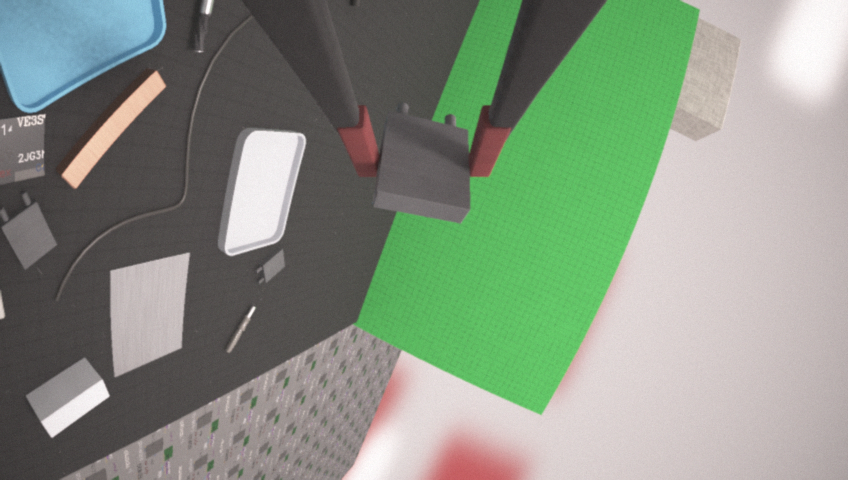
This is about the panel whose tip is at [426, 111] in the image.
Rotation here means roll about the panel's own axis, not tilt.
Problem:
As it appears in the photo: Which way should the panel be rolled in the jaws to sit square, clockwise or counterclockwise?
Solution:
counterclockwise

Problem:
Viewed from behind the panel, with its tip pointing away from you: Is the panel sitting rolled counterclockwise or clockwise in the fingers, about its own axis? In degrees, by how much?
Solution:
clockwise, 16 degrees

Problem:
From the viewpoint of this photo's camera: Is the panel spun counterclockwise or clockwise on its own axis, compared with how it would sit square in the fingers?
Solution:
clockwise

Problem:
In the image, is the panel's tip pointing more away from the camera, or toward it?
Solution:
away

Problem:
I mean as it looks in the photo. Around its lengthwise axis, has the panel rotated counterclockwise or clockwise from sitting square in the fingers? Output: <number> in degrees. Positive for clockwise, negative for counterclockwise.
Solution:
16
